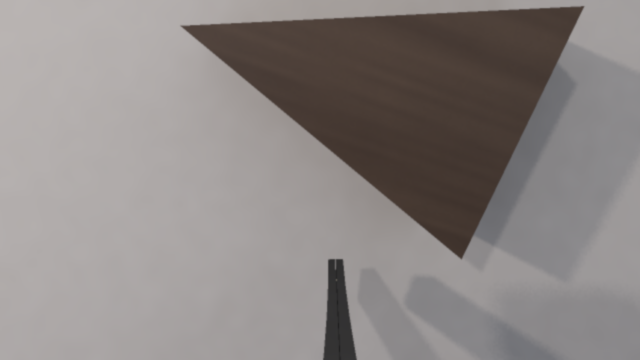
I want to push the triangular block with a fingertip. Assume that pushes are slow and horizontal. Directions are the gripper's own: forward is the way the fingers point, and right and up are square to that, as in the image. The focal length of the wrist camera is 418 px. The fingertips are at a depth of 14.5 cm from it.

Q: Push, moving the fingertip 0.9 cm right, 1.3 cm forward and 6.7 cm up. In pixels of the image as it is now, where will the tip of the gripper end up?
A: (359, 73)

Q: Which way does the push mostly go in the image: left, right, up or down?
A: up

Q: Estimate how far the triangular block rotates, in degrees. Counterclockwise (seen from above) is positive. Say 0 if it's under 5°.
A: -31

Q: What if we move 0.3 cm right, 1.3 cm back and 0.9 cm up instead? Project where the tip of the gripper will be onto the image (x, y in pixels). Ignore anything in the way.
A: (346, 282)

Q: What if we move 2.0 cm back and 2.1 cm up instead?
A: (336, 266)
